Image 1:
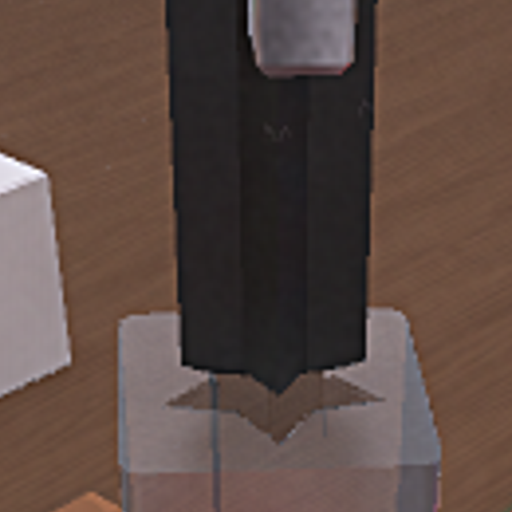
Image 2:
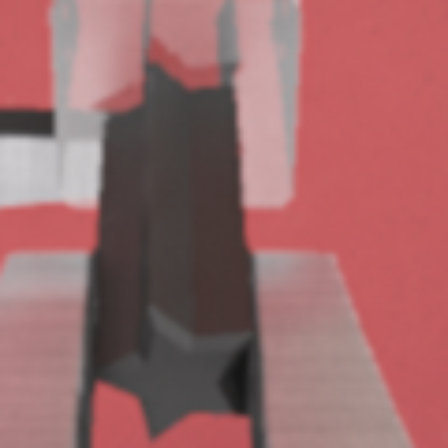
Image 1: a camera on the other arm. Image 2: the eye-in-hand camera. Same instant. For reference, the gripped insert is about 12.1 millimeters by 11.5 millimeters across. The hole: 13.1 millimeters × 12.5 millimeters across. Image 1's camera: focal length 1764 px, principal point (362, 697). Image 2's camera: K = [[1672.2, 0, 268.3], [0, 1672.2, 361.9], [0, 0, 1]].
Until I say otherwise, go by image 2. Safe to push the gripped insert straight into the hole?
Yes. It's lined up and straight, so slide it straight in.

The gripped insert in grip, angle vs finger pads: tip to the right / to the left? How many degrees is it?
0.0°
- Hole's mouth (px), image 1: (272, 384)
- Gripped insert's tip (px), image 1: (272, 359)
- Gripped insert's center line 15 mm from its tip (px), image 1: (270, 139)
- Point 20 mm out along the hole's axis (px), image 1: (270, 89)
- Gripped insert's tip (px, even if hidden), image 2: (176, 117)
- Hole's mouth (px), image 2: (176, 107)
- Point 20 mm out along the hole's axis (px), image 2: (177, 228)
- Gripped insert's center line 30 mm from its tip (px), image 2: (177, 316)
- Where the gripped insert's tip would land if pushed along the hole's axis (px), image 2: (176, 107)
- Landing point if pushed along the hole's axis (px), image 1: (272, 384)
